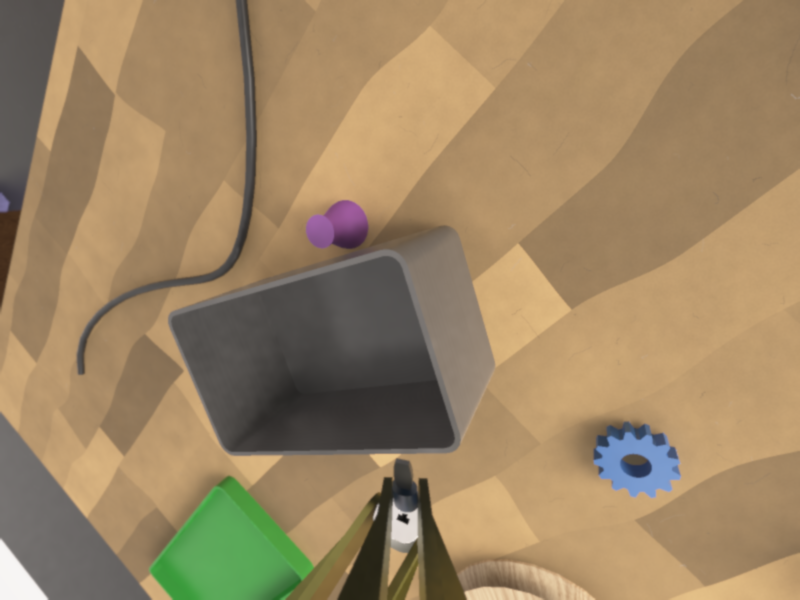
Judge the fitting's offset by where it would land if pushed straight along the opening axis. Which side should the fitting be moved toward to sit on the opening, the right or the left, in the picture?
left

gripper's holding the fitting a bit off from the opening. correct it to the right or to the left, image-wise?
to the left

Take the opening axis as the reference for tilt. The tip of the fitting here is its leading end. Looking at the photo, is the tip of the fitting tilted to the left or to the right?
To the right.

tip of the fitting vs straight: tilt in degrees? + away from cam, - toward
-2°

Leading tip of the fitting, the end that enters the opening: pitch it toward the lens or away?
Away

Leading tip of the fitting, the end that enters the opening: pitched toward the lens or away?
Toward the lens

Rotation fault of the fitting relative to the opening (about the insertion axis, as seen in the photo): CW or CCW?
CCW

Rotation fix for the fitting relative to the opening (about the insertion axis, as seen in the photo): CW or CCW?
CW
